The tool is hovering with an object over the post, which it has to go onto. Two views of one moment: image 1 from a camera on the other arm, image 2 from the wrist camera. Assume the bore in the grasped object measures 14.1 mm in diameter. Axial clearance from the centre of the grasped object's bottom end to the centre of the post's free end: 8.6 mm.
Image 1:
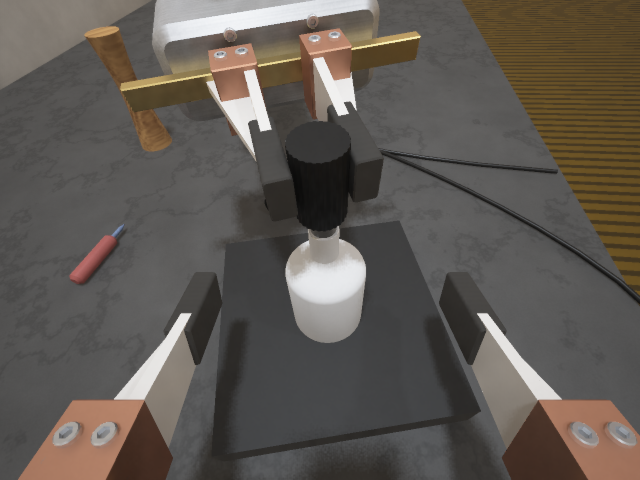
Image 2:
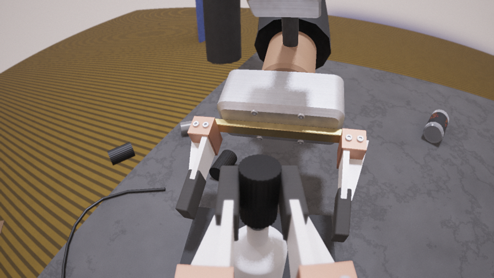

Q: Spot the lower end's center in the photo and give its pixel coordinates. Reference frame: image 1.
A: [321, 210]

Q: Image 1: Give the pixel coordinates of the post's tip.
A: [323, 228]

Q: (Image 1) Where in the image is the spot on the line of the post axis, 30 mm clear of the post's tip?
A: [320, 163]

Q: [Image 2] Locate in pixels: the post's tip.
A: [257, 223]

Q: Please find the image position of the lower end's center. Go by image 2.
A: [258, 214]

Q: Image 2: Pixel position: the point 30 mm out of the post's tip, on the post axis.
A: [258, 184]

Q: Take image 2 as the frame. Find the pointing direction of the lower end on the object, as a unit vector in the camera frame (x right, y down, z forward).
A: [0.00, 0.85, 0.53]

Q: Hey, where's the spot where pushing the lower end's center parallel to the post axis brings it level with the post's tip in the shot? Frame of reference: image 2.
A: [258, 224]

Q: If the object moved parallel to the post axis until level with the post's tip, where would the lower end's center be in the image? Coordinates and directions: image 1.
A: [322, 226]

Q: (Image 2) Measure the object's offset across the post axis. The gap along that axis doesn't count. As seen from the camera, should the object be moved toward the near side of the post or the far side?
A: far

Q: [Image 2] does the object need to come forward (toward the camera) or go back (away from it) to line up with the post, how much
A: back, 0.8 mm

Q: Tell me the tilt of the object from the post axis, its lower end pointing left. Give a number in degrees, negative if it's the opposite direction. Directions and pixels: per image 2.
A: 1

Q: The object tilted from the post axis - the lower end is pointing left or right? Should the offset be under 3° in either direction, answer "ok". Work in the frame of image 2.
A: ok

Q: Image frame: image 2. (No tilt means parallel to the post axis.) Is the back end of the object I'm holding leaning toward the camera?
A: No.

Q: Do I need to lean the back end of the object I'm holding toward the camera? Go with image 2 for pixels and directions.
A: Yes.

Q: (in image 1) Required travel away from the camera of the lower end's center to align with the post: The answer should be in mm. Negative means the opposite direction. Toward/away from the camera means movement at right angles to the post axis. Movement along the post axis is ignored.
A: -0.8
